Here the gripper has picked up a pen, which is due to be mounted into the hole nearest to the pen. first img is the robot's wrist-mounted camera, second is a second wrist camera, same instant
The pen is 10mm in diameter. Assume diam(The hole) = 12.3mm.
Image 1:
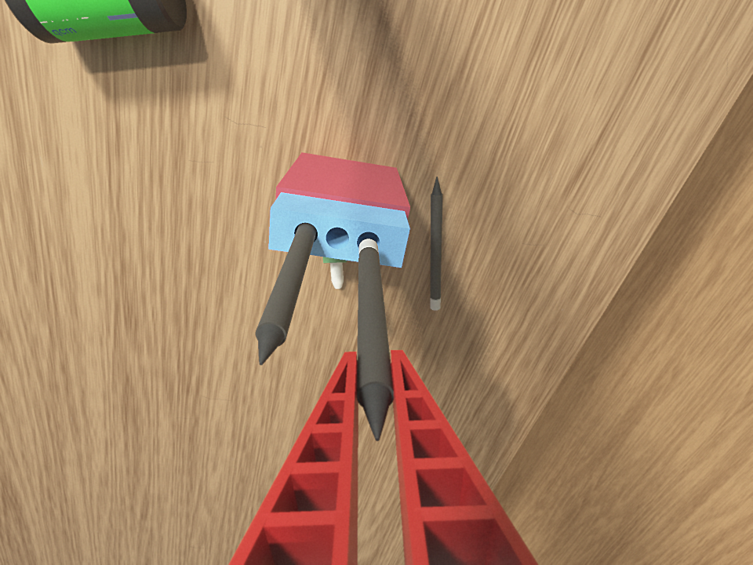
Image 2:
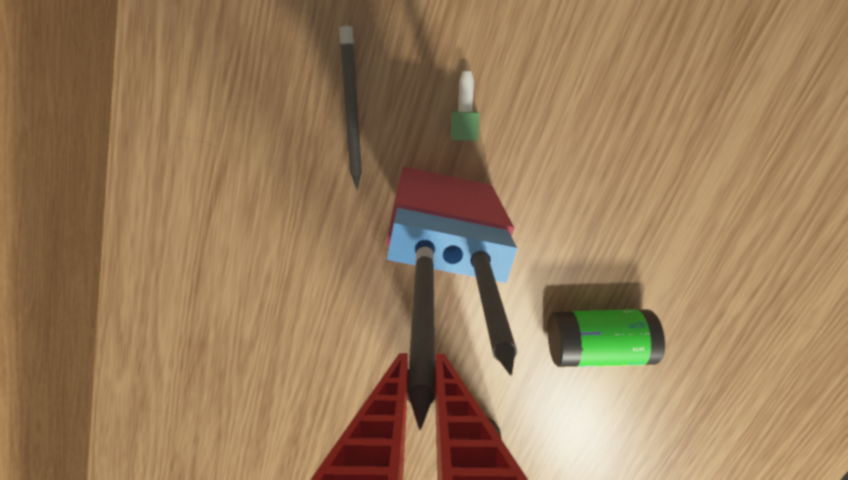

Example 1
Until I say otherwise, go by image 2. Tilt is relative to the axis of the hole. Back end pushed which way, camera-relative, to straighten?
Toward the camera.
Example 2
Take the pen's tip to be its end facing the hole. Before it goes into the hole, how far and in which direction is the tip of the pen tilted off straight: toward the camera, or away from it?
3° toward the camera
